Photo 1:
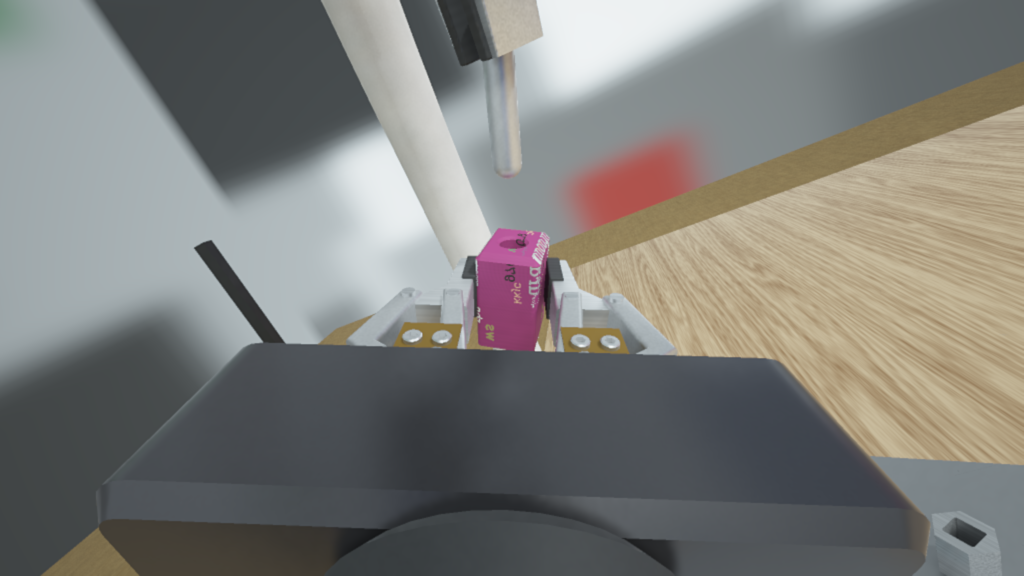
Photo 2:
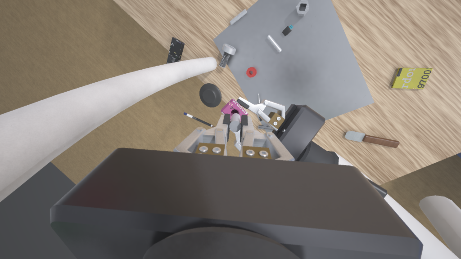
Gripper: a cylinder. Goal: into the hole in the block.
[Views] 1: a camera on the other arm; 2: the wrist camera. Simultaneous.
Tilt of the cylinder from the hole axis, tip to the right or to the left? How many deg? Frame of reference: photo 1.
6 degrees right
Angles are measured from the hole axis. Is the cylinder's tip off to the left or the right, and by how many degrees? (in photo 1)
The right, 6°
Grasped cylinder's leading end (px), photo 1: (508, 178)
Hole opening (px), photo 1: (512, 242)
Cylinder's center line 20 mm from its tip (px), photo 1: (503, 117)
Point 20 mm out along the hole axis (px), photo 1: (514, 191)
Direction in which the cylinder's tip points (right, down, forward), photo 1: [0.09, 0.88, 0.46]
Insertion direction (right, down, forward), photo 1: [-0.02, 0.87, 0.49]
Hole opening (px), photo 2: (234, 113)
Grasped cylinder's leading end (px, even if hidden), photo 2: (235, 117)
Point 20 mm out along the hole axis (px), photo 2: (235, 114)
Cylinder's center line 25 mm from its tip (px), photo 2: (235, 120)
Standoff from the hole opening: 25.1 mm
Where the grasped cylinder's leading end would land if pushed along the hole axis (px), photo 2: (234, 115)
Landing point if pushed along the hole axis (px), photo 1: (507, 243)
